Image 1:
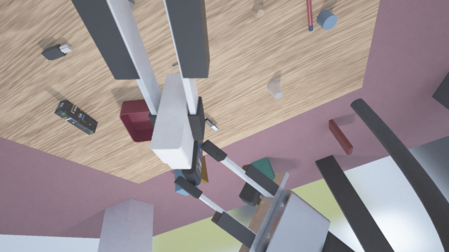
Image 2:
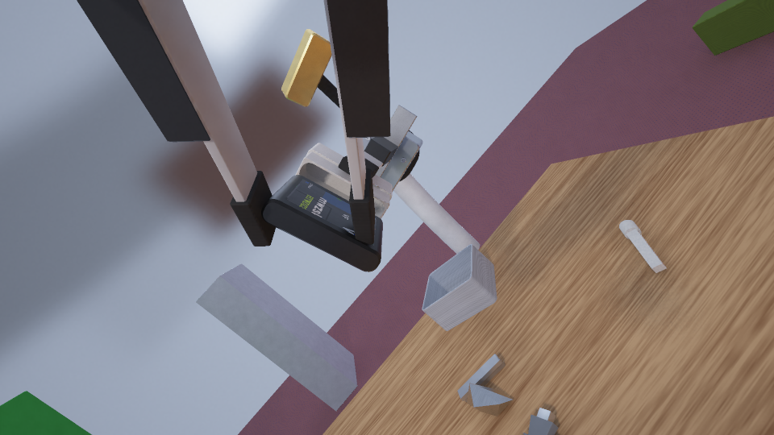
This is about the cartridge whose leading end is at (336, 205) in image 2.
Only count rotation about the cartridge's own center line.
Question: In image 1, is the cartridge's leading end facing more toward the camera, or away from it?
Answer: Toward
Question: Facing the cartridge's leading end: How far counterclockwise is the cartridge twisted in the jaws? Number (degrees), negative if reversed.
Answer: +32
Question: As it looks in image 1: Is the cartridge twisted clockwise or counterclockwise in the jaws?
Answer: Counterclockwise
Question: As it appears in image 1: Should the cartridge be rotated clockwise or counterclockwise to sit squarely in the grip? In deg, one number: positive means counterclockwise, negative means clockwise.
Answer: -32
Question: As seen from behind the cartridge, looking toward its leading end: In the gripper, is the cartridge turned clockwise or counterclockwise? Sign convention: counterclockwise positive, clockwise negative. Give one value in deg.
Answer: -32
